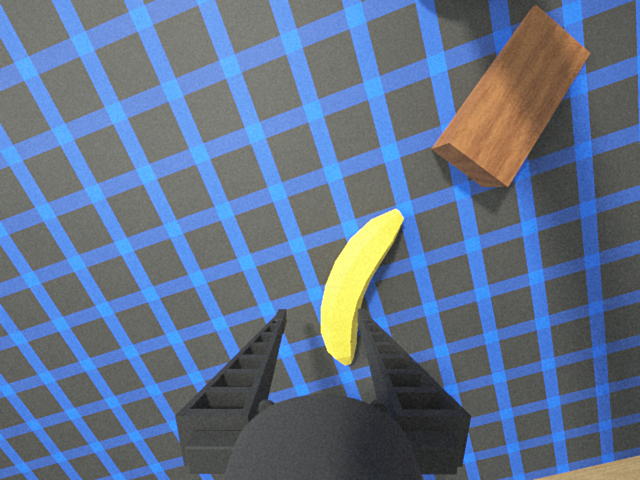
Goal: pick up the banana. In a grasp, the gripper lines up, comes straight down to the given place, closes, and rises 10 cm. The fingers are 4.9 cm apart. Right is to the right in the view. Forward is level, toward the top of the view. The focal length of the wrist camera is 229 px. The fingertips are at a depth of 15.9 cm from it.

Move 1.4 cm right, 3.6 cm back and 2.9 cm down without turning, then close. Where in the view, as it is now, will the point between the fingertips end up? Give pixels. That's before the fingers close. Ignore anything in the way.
(338, 334)

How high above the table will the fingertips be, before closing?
0.6 cm

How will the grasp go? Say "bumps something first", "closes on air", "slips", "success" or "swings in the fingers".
success

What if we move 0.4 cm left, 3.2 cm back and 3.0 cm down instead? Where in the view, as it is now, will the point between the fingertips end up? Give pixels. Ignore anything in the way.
(316, 330)

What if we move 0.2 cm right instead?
(324, 315)
